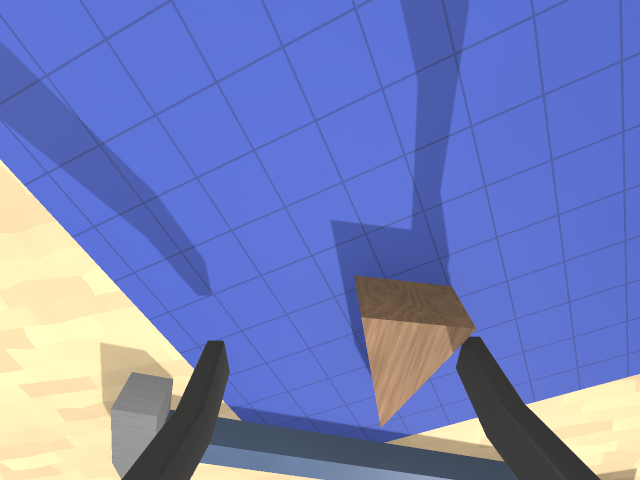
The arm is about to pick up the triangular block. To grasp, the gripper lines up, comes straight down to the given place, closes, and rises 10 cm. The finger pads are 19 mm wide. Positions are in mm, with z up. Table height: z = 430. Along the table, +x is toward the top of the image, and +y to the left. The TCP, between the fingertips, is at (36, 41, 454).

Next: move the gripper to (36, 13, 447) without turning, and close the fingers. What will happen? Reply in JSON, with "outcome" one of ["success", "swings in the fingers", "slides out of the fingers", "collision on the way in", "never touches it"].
{"outcome": "success"}
